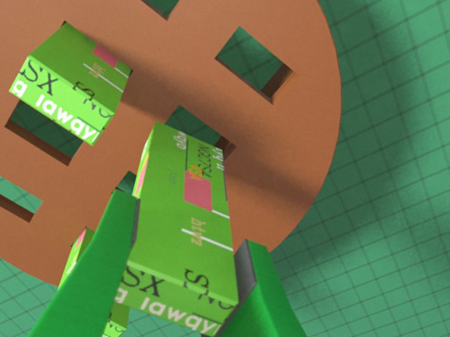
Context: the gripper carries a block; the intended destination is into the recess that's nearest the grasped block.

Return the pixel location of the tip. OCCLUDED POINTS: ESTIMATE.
(182, 148)

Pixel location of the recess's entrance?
(197, 139)

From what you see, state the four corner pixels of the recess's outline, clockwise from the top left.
(179, 104), (237, 146), (215, 171), (158, 131)

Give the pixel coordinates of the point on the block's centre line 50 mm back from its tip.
(177, 228)

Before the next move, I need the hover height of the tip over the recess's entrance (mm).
6.6 mm

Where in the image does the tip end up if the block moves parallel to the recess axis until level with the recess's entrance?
(182, 140)

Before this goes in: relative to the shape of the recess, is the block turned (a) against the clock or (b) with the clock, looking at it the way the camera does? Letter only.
a

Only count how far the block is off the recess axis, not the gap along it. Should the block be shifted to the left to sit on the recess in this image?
No

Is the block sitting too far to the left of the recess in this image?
Yes

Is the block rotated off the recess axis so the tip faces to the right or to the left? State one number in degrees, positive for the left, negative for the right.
-1

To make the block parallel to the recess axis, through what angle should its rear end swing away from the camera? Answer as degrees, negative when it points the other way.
+1

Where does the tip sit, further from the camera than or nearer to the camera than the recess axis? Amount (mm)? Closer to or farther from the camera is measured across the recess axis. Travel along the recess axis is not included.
Further, 0.4 mm

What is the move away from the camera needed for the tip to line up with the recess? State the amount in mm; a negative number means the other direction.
-0.4
